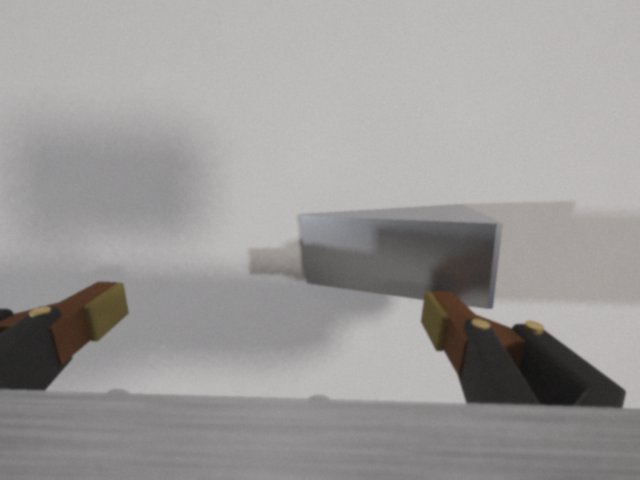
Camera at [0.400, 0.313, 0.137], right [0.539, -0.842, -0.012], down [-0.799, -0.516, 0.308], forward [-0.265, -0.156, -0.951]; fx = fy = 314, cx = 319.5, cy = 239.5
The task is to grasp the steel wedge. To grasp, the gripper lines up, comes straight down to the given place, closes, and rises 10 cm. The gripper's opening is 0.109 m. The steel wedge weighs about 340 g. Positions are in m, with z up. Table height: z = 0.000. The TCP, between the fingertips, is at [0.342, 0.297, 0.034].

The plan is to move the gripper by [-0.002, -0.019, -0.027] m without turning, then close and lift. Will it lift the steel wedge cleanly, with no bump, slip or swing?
No.

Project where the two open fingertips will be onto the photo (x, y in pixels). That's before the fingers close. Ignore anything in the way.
[197, 294] and [434, 301]
